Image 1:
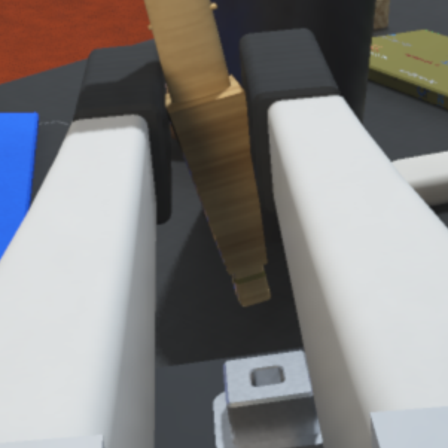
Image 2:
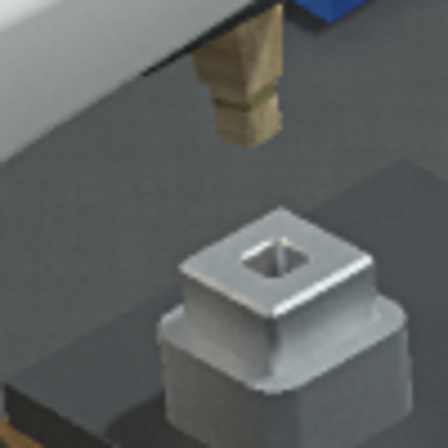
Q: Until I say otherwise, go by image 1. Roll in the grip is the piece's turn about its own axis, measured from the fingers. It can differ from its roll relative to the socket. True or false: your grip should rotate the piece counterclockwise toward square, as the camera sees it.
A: False
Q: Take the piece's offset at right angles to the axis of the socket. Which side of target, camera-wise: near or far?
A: Near.
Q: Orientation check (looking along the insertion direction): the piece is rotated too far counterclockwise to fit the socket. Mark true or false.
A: True
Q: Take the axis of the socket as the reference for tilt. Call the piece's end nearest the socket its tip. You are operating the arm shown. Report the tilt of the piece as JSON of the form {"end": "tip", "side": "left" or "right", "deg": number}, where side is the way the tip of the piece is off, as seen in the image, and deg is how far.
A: {"end": "tip", "side": "right", "deg": 5}
